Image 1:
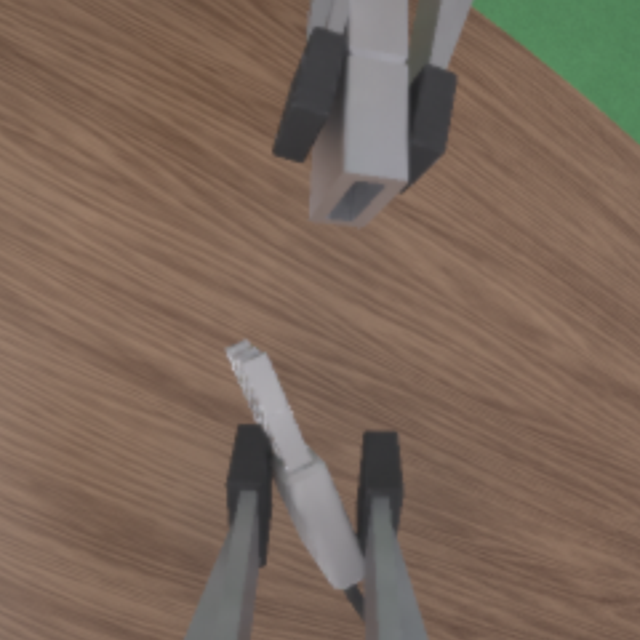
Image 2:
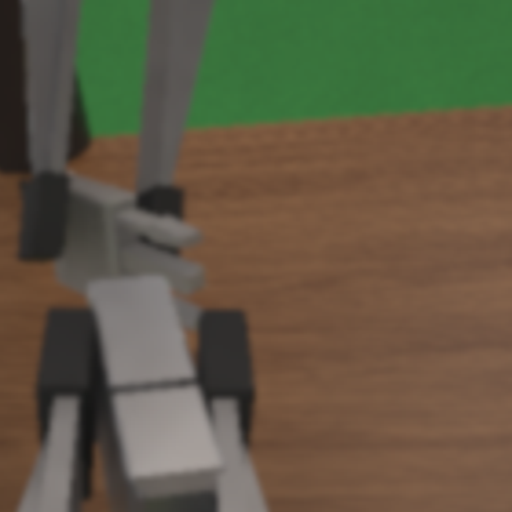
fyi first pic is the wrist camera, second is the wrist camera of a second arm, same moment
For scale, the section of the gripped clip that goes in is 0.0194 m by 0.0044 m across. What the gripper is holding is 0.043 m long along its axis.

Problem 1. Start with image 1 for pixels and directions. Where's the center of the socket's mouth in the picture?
(354, 202)
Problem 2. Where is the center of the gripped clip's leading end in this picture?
(243, 350)
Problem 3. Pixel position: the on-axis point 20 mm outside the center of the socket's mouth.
(349, 320)
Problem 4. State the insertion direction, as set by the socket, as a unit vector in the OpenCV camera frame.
[0.04, -0.98, 0.19]
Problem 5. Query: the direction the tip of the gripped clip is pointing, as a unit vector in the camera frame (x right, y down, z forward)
[-0.36, -0.92, -0.18]
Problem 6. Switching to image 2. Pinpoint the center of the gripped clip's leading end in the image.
(197, 282)
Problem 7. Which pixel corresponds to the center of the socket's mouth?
(127, 350)
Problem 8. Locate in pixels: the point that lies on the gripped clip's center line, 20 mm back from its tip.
(127, 254)
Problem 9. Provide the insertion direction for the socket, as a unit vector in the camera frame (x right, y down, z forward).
[0.17, 0.49, -0.86]
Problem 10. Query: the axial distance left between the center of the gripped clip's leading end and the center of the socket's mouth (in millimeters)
25.1
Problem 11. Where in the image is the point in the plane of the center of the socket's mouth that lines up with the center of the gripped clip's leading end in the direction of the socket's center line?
(232, 380)
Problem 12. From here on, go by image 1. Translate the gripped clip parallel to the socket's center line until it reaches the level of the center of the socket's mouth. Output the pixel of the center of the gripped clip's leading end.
(254, 207)
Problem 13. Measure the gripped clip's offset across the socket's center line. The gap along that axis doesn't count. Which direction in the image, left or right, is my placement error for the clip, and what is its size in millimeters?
Left, 17.0 mm
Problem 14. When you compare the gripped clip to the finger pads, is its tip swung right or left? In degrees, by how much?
24 degrees left
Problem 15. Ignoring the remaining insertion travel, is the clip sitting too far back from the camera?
Yes.
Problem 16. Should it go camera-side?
Yes.
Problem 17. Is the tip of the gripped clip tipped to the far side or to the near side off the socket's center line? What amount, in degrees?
21 degrees to the near side
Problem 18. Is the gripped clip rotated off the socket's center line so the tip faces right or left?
Left
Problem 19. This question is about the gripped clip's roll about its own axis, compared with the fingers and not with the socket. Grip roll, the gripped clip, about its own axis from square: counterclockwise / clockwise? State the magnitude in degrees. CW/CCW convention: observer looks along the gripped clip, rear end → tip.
19 degrees clockwise
